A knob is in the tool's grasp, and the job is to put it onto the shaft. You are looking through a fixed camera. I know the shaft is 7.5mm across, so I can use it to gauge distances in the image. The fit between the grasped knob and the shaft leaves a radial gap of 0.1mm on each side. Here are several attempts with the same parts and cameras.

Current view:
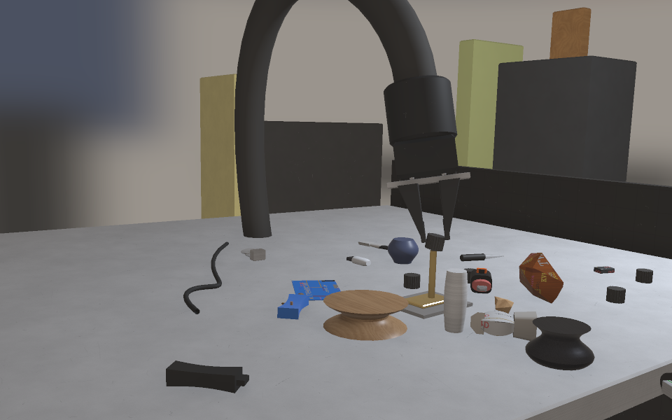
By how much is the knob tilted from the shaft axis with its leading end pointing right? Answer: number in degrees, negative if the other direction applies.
-10

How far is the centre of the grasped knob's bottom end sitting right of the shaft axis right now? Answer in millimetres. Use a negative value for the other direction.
+0.1
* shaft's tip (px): (433, 250)
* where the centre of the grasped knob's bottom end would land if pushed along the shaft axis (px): (433, 250)
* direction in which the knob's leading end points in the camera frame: [-0.19, 0.97, 0.16]

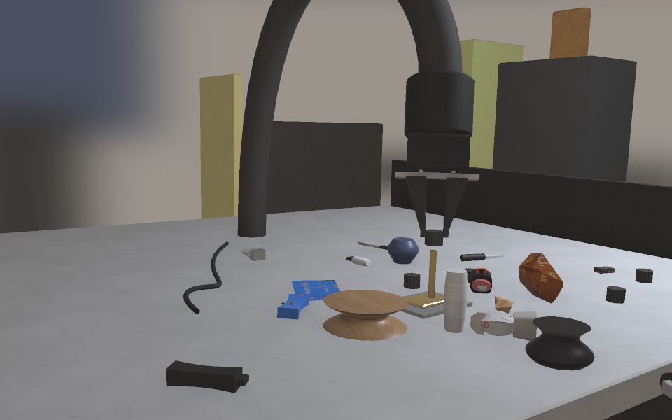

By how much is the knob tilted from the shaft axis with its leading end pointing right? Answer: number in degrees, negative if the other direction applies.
0

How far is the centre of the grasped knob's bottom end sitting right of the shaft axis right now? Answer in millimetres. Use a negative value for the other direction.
0.0
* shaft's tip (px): (433, 250)
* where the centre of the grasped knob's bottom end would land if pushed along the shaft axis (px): (433, 250)
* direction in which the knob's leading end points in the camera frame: [-0.02, 0.99, 0.15]

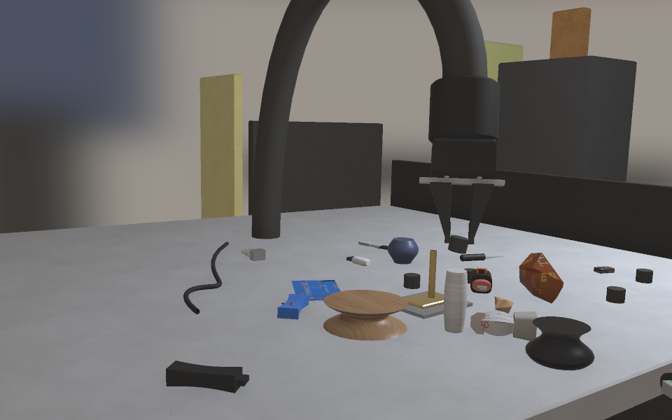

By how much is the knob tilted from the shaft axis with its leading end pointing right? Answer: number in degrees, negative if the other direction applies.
-10

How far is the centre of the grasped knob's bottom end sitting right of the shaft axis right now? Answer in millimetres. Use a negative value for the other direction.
+25.1
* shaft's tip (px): (433, 250)
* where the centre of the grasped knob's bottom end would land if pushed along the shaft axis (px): (456, 253)
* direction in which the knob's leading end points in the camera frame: [-0.20, 0.97, 0.16]

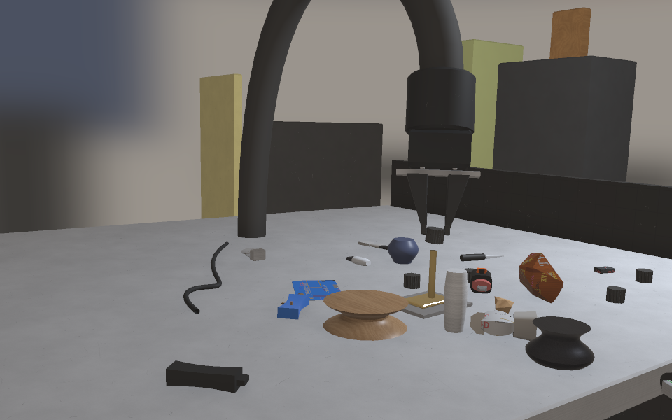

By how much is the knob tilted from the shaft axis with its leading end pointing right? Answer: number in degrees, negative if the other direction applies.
-5

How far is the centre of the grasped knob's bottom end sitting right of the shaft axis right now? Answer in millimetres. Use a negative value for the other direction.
+0.2
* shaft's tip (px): (433, 250)
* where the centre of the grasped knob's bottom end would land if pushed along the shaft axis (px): (433, 251)
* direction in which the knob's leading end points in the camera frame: [-0.11, 0.98, 0.18]
